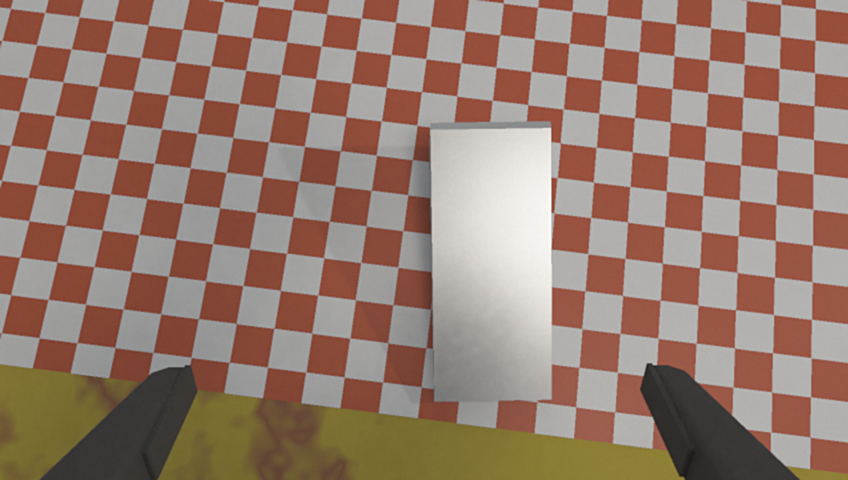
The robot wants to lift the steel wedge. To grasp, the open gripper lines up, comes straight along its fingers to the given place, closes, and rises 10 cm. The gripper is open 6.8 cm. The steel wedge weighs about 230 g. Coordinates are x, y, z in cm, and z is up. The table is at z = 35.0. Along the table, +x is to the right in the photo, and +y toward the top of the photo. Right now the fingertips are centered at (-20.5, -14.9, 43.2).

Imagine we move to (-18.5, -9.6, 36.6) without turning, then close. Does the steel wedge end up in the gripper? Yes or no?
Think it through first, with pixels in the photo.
Open fingertips: (371, 168) and (614, 168)
Their height above the table: 1.6 cm
Way in: clear.
The fingers overlap it by 0.3 cm from their tips.
Width at the pads: 3.2 cm
Once gripped, the pads press on it head-on.
Weight: about 230 g
Center of mass: (488, 232)
The pads can hold that.
Answer: Yes
